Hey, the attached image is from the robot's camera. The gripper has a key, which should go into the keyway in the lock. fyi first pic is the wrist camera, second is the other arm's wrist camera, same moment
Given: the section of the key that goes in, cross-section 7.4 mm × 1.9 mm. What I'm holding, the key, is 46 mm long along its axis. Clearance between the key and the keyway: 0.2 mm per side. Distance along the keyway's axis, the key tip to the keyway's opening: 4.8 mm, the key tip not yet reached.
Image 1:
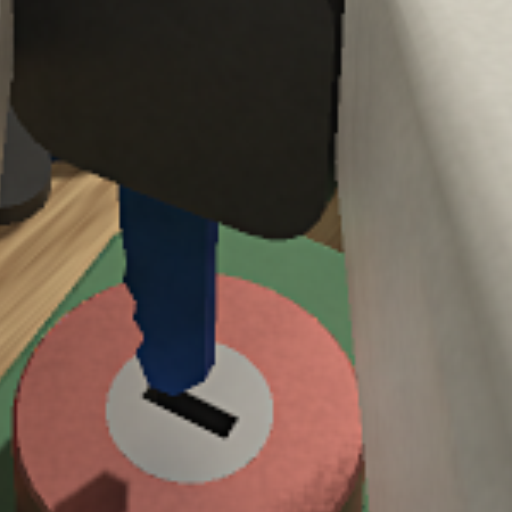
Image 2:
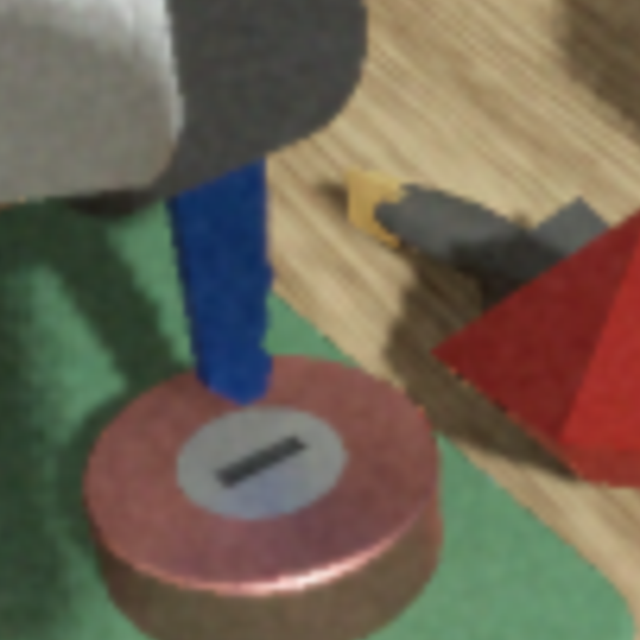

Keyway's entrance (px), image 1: (189, 408)
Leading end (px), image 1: (166, 381)
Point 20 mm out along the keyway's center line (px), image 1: (192, 220)
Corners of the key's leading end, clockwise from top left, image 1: (159, 367), (184, 378), (173, 396), (148, 385)
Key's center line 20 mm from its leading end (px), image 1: (167, 186)
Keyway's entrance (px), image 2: (260, 461)
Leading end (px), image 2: (247, 395)
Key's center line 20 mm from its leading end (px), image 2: (213, 166)
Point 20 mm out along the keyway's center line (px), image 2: (228, 244)
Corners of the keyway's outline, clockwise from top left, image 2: (211, 474), (294, 434), (309, 448), (225, 488)
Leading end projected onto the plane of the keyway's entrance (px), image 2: (254, 442)
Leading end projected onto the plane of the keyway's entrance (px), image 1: (166, 424)

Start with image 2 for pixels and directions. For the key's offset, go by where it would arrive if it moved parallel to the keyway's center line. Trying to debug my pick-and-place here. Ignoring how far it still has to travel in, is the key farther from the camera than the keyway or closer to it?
Farther
